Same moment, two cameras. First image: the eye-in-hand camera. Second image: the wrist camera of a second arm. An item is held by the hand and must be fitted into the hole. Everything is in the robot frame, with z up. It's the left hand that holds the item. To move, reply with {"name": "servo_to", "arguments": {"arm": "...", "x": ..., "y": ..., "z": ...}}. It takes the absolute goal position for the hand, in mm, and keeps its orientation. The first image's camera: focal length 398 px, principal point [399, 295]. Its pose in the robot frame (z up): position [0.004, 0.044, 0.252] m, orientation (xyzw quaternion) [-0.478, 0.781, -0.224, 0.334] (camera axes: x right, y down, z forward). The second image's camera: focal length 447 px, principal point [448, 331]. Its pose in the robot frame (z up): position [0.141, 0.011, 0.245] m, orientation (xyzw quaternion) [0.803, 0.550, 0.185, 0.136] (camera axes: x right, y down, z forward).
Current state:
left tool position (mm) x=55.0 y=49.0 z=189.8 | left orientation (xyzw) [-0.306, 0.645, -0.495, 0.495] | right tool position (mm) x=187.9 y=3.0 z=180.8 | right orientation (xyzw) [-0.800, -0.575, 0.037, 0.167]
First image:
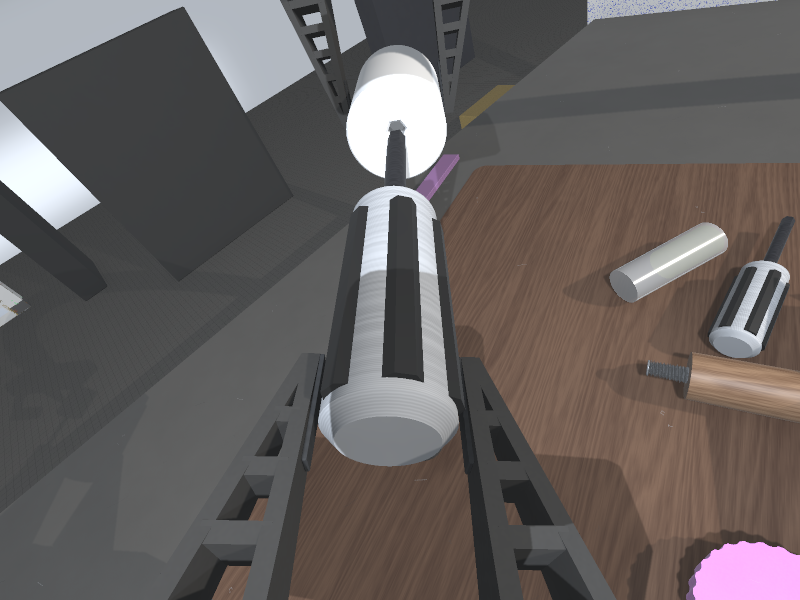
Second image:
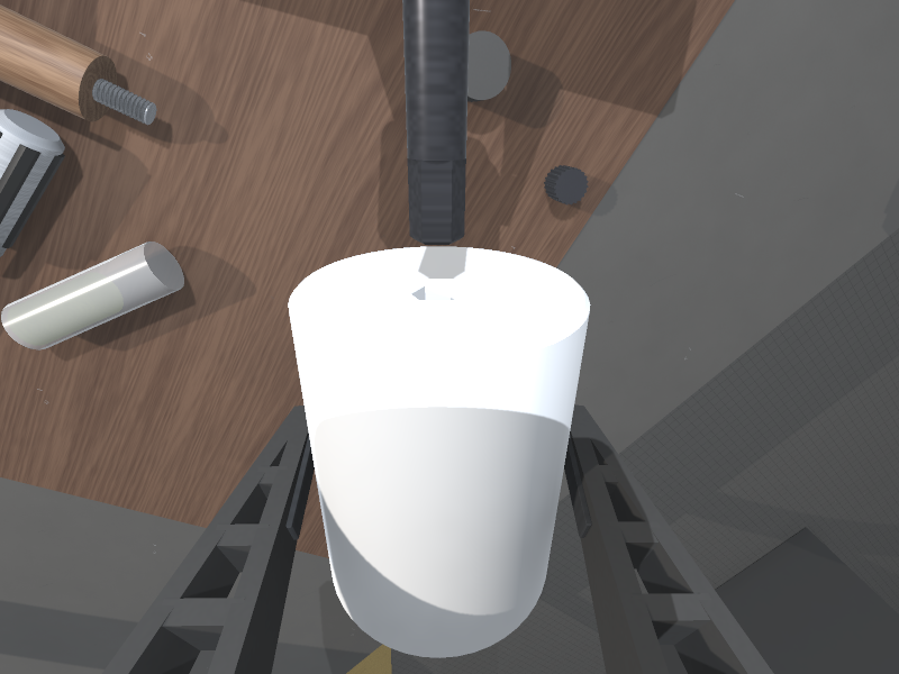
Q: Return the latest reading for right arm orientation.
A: [-0.800, -0.575, 0.037, 0.167]
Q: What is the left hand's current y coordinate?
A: 49.0
